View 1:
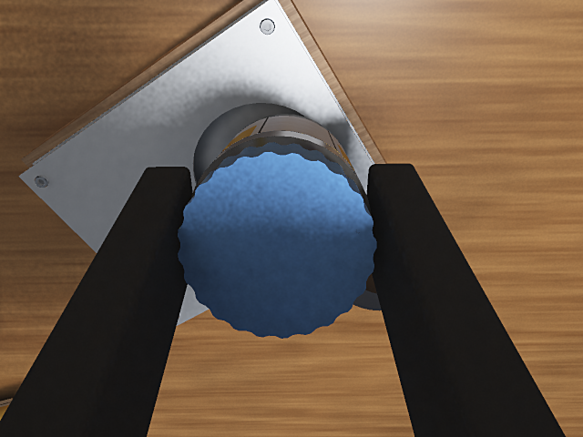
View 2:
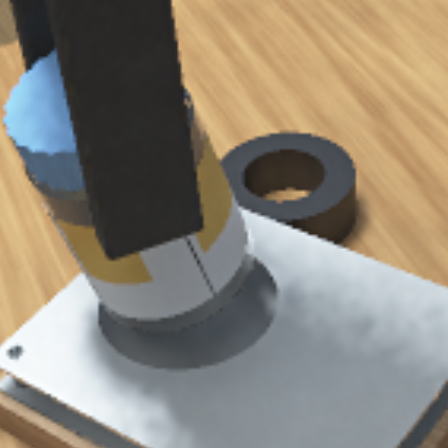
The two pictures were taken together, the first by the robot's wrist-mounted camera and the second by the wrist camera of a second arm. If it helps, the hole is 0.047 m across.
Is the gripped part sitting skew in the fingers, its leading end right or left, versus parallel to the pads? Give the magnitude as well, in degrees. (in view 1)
Right, 2°
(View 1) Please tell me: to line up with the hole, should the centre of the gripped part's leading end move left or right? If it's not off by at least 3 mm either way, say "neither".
Left
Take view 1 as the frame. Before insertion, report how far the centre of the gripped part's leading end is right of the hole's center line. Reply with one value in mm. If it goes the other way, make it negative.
7
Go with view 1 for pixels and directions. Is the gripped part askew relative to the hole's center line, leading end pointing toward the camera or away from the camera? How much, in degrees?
Away, 13°
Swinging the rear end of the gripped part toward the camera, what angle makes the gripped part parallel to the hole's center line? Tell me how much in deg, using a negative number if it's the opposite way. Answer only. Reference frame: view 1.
-13
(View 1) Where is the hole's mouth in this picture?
(263, 171)
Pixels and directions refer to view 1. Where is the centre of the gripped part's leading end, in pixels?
(285, 178)
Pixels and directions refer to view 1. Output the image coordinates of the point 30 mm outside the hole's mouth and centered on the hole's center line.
(259, 216)
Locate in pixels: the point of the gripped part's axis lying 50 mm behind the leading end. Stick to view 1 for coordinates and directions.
(279, 226)
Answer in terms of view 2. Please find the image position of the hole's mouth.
(187, 302)
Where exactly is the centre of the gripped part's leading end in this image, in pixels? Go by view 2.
(178, 272)
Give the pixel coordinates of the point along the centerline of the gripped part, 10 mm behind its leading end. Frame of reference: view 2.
(165, 247)
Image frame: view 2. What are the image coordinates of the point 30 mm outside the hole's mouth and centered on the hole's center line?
(172, 213)
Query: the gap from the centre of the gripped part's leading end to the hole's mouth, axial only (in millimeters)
4 mm
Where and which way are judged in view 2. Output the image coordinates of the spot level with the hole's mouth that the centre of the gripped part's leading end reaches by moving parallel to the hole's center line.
(180, 284)
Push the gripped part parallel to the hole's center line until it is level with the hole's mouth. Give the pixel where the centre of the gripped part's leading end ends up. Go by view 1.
(285, 172)
